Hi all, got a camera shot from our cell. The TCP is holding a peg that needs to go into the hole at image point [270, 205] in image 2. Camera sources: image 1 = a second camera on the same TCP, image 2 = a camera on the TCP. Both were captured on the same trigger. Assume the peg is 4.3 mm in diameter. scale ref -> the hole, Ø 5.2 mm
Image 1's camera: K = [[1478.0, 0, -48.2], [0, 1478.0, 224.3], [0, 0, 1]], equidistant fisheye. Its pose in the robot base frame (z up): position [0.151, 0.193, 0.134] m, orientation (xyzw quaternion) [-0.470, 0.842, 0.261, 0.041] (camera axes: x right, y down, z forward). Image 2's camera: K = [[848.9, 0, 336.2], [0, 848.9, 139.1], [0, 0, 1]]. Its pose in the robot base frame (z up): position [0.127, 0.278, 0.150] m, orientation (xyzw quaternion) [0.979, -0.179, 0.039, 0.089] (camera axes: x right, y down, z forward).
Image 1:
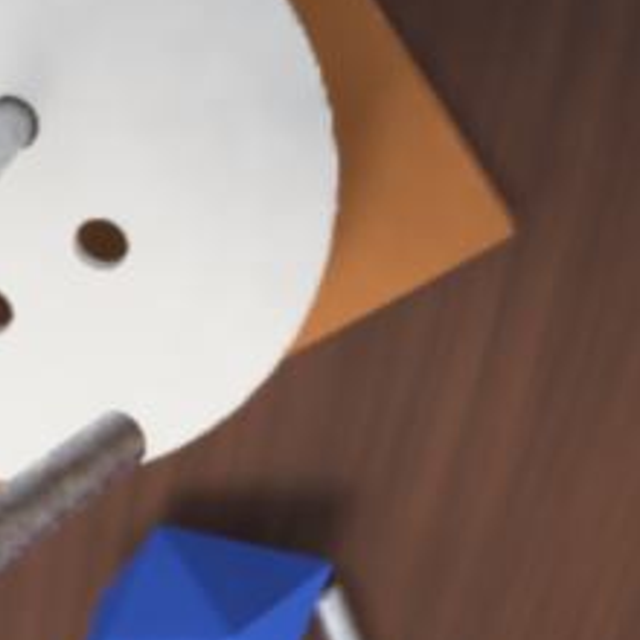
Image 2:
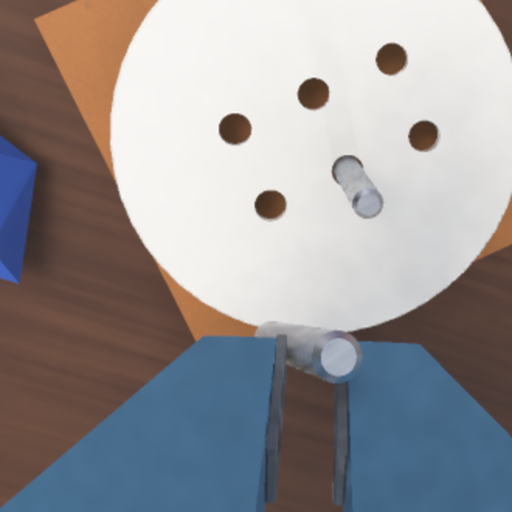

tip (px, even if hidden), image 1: (126, 434)
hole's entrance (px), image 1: (100, 244)
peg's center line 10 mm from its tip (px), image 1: (40, 497)
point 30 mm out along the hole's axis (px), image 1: (4, 417)
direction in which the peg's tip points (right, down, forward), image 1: [0.63, -0.30, 0.71]
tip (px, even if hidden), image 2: (270, 338)
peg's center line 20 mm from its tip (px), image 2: (299, 346)
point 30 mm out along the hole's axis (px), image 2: (278, 262)
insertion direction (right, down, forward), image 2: [-0.11, -0.16, 0.98]
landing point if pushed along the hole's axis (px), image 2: (264, 261)
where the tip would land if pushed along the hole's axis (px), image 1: (203, 244)
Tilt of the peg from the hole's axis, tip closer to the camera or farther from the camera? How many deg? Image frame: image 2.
19° farther
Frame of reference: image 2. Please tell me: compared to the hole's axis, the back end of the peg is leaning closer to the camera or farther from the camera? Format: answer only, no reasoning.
closer
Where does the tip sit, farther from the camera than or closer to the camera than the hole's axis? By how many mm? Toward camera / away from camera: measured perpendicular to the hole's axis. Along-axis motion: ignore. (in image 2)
9.1 mm farther
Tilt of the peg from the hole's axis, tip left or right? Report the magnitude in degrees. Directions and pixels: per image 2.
9° left
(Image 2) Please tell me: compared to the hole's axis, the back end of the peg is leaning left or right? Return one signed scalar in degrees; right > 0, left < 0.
9
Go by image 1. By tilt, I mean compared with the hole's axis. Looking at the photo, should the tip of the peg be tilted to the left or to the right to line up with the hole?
To the left.
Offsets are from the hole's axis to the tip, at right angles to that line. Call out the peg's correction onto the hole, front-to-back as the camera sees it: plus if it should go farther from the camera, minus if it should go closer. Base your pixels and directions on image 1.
+4.4 mm
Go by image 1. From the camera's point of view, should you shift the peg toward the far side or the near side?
The far side
